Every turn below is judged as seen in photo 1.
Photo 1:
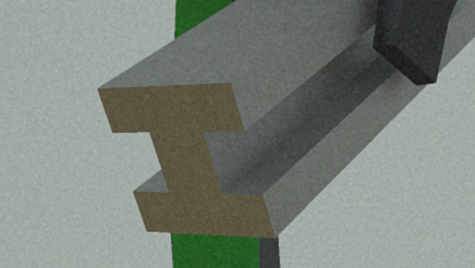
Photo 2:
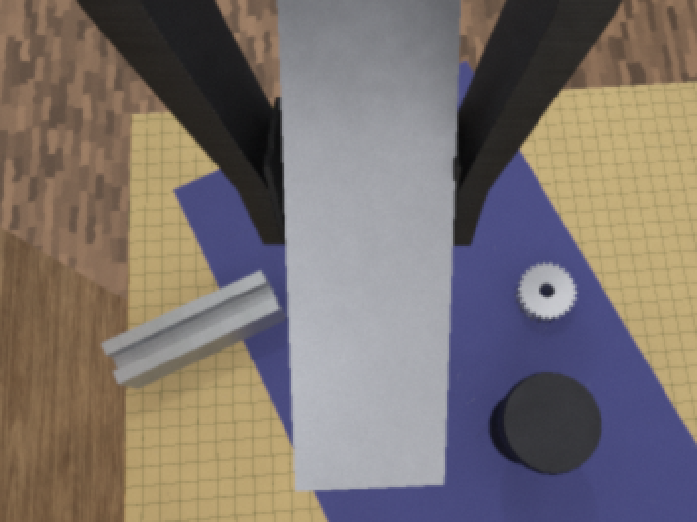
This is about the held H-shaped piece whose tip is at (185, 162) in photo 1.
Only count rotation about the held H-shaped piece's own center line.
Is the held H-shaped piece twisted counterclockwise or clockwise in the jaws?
clockwise
